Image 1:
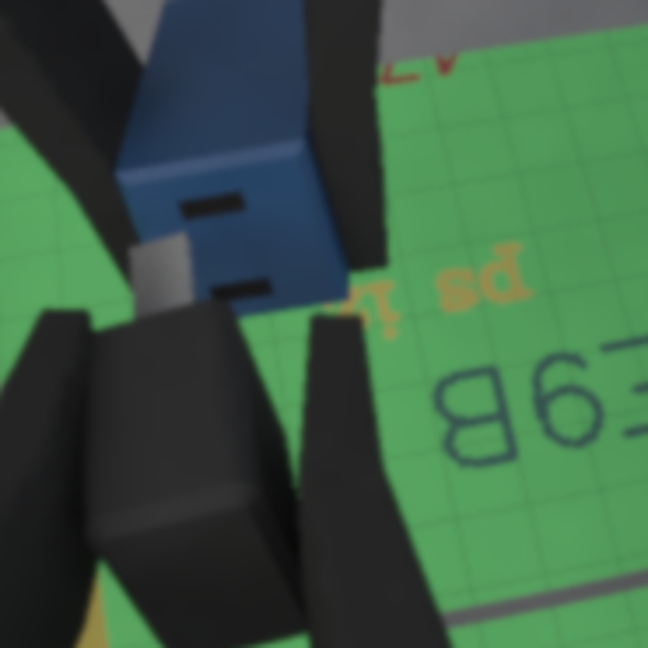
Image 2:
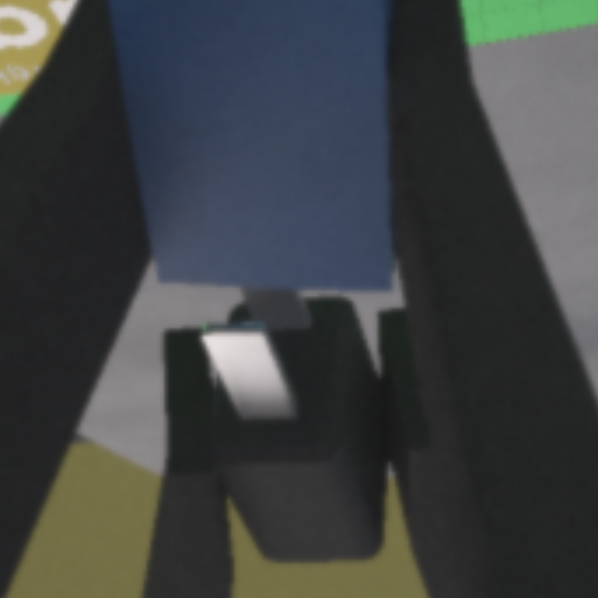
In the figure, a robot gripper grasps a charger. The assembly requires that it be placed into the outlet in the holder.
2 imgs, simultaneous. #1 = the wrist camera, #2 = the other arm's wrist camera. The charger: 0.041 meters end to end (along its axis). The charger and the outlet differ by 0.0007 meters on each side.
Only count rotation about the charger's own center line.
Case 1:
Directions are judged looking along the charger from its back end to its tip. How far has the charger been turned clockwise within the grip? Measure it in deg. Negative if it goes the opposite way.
-13
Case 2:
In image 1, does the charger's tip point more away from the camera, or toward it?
Away
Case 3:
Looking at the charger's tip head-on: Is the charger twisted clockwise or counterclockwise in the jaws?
Clockwise
